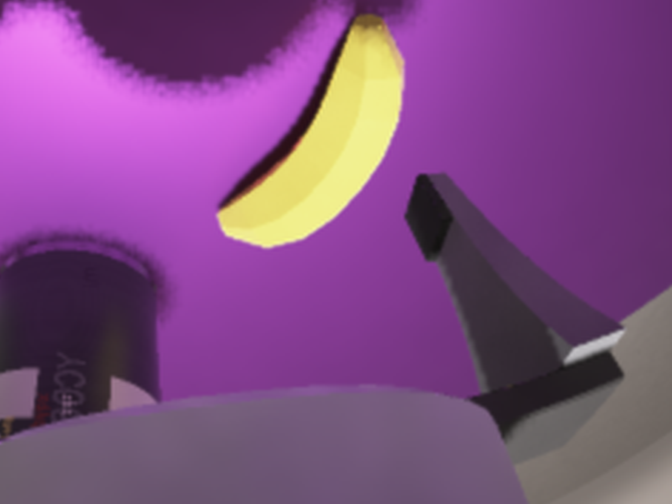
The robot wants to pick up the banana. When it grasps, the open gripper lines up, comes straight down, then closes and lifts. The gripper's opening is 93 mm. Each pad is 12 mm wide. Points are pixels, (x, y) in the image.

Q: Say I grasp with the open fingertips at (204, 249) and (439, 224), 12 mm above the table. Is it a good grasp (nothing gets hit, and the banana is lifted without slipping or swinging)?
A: No
